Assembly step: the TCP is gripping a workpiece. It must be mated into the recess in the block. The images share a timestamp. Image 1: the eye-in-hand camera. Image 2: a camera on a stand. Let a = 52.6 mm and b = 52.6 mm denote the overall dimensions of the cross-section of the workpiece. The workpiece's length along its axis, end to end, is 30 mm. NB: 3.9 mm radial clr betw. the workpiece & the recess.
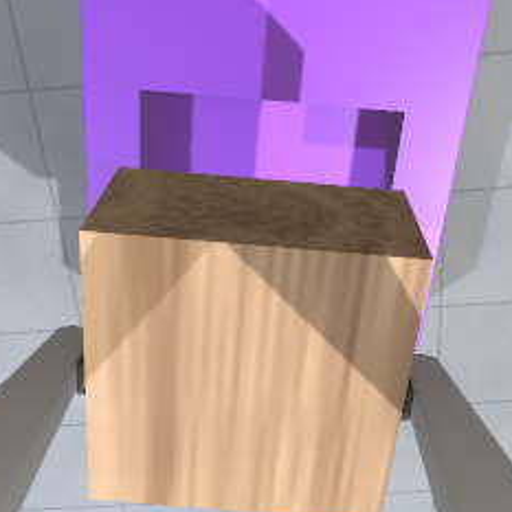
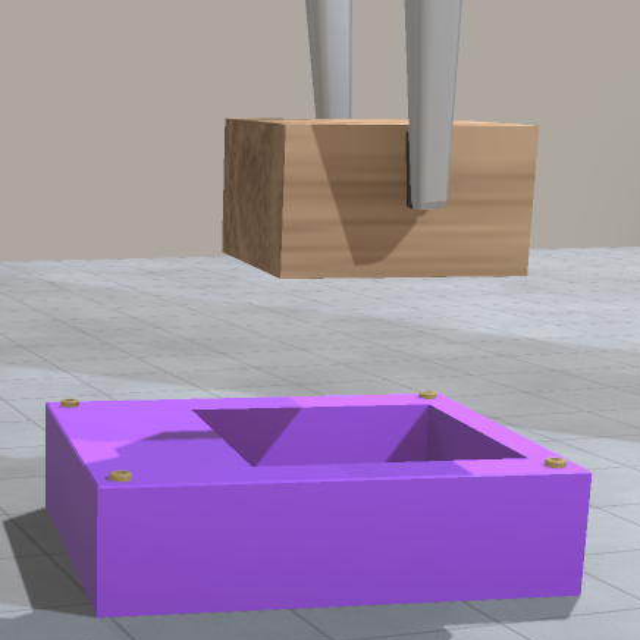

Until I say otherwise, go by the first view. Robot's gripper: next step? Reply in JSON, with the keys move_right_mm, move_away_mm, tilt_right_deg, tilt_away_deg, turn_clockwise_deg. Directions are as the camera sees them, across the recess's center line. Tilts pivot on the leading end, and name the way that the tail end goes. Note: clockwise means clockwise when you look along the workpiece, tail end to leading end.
{"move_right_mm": 1.3, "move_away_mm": -1.5, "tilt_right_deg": 0, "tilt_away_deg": 0, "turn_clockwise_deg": 0}
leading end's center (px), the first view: (251, 303)
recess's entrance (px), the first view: (262, 224)
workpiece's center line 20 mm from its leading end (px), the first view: (247, 358)
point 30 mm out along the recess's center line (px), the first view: (259, 279)
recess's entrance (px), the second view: (348, 432)
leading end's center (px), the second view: (365, 263)
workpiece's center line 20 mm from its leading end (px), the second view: (370, 169)
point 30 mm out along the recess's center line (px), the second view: (355, 299)
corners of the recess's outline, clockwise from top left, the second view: (191, 409), (429, 404), (528, 458), (251, 466)
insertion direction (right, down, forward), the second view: [-0.01, 0.96, 0.27]
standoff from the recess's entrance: 38 mm
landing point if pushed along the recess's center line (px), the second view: (356, 433)
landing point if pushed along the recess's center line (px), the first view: (256, 229)
